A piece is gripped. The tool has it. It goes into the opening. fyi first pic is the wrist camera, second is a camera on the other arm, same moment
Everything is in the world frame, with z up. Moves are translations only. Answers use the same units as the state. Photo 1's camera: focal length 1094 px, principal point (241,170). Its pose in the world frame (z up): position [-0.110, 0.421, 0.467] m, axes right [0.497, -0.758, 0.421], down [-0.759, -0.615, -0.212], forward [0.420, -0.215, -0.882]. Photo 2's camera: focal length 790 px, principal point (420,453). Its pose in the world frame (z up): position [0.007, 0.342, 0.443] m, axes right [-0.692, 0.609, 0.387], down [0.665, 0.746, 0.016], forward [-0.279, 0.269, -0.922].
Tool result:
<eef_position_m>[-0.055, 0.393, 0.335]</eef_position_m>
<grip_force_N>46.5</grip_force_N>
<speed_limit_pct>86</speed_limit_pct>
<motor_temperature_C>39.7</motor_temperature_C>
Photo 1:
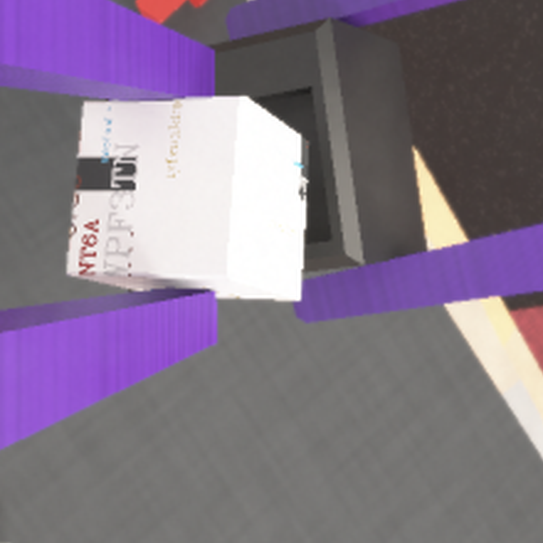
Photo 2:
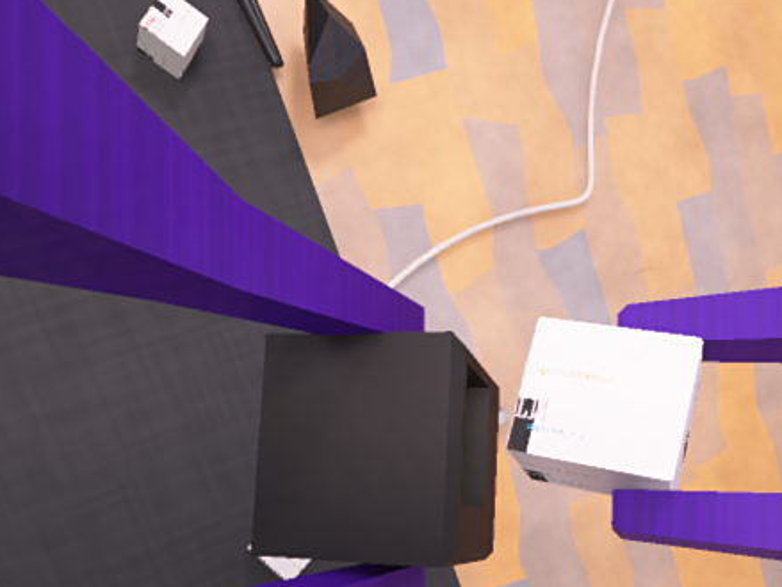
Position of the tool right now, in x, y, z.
[-0.055, 0.393, 0.335]
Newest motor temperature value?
39.7 C
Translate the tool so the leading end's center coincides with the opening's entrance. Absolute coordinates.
[-0.045, 0.393, 0.329]
